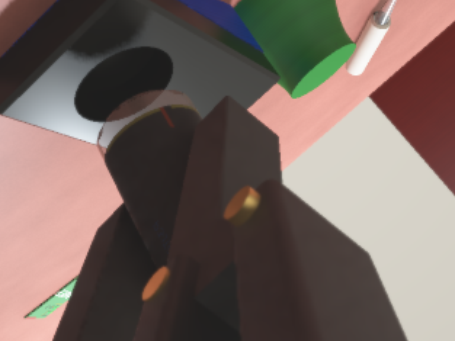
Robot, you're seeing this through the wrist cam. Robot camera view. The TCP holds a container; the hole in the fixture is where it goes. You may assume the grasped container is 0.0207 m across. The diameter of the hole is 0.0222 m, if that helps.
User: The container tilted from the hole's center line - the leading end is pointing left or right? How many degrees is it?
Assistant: 0 degrees
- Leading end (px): [141, 118]
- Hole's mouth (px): [125, 85]
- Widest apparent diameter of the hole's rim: 108 px
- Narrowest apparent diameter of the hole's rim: 62 px
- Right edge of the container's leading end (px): [177, 98]
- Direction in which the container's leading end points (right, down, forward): [-0.47, -0.68, 0.57]
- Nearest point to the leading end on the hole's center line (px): [143, 118]
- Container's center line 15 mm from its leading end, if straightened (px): [174, 176]
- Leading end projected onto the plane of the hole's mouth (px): [123, 86]
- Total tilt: 0 degrees
